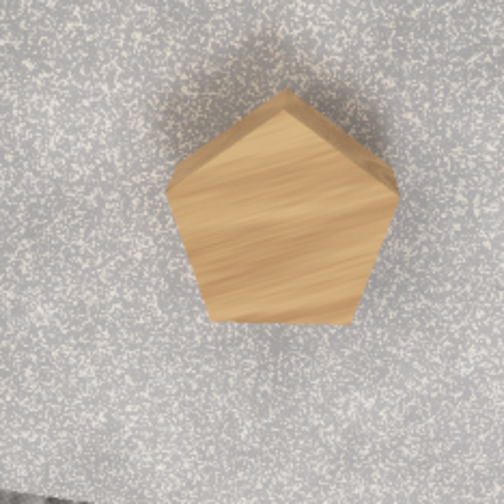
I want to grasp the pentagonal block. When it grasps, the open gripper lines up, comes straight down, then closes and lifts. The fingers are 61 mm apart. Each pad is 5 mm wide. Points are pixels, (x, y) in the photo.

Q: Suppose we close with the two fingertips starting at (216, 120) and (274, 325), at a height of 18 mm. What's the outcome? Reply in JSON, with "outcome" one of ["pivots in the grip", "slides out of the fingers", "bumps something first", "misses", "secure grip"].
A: {"outcome": "secure grip"}
